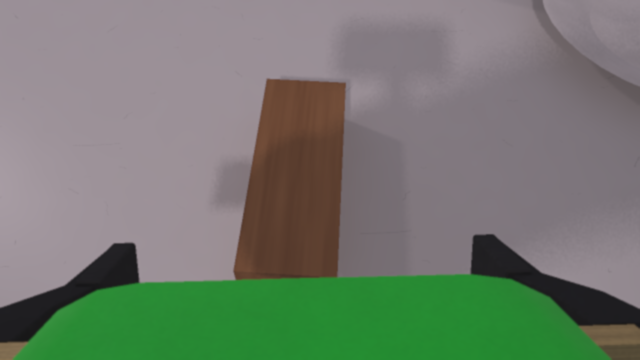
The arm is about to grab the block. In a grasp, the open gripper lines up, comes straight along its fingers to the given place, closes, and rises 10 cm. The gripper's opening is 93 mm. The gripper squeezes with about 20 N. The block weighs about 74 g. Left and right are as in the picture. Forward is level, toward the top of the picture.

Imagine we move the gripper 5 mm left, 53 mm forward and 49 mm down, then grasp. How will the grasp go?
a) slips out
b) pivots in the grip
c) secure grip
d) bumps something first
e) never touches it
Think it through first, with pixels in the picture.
Open fingertips: (186, 203) and (409, 198)
Their height above the table: 35 mm
Way in: clear.
Between the pads: nothing. They close 4 mm to the side of it.
Answer: e

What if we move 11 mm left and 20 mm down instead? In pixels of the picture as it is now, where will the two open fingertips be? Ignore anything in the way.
(121, 296) and (420, 288)

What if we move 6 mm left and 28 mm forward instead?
(139, 185) and (437, 179)

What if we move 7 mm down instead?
(145, 277) and (465, 269)

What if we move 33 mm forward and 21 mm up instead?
(142, 128) and (469, 122)

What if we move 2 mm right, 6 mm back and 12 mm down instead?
(152, 305) and (469, 297)

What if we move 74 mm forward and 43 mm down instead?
(201, 154) and (416, 150)

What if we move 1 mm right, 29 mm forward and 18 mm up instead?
(145, 147) and (472, 141)
